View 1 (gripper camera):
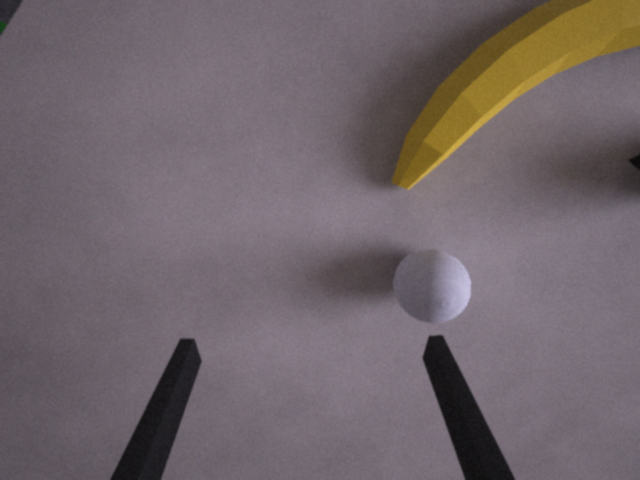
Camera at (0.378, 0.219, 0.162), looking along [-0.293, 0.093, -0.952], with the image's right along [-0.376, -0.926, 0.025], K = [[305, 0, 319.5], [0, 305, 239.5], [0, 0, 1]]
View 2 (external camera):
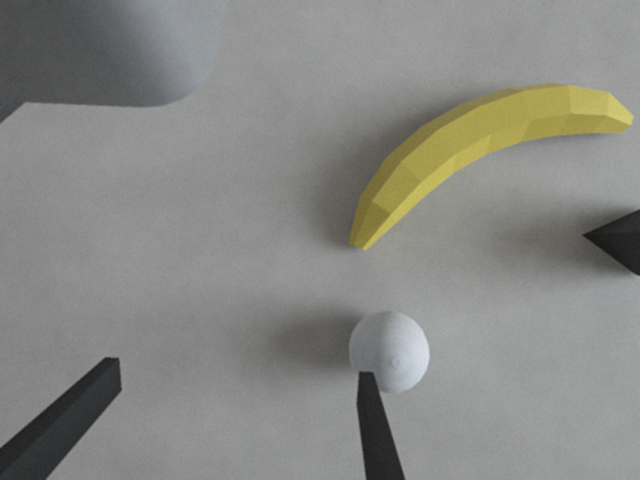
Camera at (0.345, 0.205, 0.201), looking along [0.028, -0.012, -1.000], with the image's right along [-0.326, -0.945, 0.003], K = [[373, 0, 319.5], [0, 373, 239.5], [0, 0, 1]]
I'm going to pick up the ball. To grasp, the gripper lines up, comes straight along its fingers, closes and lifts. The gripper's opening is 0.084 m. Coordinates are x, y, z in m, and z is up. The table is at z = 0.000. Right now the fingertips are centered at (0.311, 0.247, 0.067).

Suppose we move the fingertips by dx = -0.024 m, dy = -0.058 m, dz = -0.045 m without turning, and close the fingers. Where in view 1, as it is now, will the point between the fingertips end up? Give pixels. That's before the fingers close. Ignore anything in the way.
(433, 291)

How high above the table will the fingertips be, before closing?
0.022 m

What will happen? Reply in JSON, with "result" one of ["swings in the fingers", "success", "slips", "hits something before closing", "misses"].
{"result": "success"}

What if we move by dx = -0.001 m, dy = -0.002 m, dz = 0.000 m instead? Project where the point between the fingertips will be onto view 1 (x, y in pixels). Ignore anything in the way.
(319, 348)

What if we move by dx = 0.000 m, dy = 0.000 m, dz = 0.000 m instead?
(313, 349)

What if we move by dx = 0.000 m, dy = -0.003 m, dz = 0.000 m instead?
(320, 344)

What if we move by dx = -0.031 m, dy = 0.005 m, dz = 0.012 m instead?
(333, 440)

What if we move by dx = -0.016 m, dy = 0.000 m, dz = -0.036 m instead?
(324, 326)

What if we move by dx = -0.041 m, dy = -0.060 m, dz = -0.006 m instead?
(487, 368)
